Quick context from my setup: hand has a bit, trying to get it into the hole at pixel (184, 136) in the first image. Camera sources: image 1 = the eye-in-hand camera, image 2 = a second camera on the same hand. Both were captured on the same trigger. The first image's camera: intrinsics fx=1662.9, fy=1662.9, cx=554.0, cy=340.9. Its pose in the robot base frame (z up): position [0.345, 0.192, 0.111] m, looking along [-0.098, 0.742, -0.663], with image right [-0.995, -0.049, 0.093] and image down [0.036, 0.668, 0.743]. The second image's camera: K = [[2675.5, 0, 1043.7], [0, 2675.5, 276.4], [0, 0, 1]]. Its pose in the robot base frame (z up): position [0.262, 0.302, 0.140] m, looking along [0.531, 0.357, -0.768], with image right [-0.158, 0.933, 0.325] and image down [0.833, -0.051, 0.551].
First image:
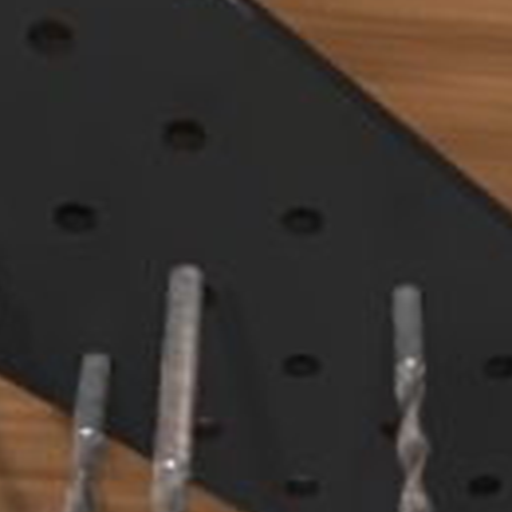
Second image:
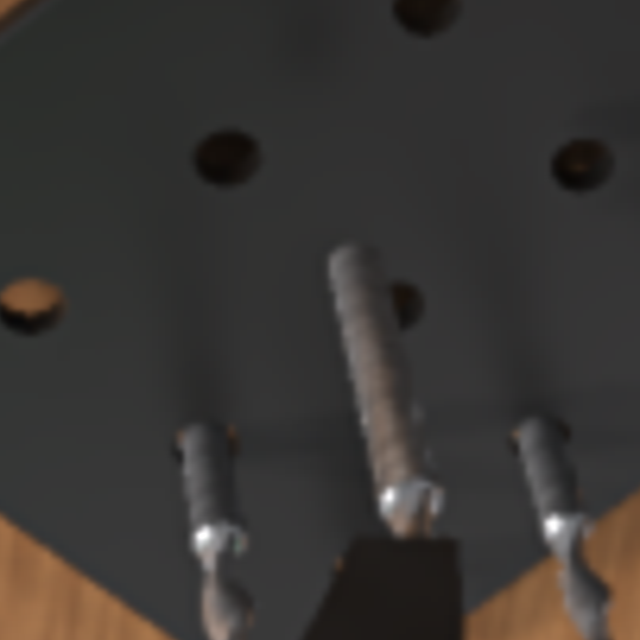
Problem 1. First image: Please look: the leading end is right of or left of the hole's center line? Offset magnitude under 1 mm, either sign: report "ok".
right
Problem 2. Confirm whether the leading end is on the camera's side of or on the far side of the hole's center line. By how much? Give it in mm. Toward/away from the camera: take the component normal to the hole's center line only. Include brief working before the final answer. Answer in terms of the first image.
The first image: leading end at (187, 275), hole at (184, 136)
The second image: leading end at (355, 261), hole at (227, 158)
Let g be the gap along the axis, d the offset away from the first image's camera, and s the offset to the right in the first image
s ≈ 1.4 mm
In the first image it looks 14.9 mm out along the axis: 0.66 g + 0.75 d = 14.9
In the second image it looks 7.2 mm across the axis (right is positive): 0.95 d + 0.3 s = 7.2
Solving: g = 14.5 mm, d = 7.1 mm
=> far side, 7.1 mm
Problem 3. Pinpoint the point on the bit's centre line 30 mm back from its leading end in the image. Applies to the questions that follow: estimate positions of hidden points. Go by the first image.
(170, 496)
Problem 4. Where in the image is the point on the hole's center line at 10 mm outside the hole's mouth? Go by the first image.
(179, 197)
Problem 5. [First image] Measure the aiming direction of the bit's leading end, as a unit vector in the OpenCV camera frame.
[-0.09, -0.74, 0.66]
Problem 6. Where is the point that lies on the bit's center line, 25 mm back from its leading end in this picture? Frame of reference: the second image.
(406, 482)
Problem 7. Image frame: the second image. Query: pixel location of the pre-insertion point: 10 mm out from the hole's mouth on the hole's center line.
(240, 233)
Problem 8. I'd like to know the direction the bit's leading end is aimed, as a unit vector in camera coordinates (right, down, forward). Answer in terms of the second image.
[-0.32, -0.55, 0.77]
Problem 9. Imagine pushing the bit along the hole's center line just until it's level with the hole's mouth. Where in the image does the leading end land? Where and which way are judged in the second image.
(330, 152)
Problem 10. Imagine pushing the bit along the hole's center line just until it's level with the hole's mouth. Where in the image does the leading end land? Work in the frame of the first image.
(193, 183)
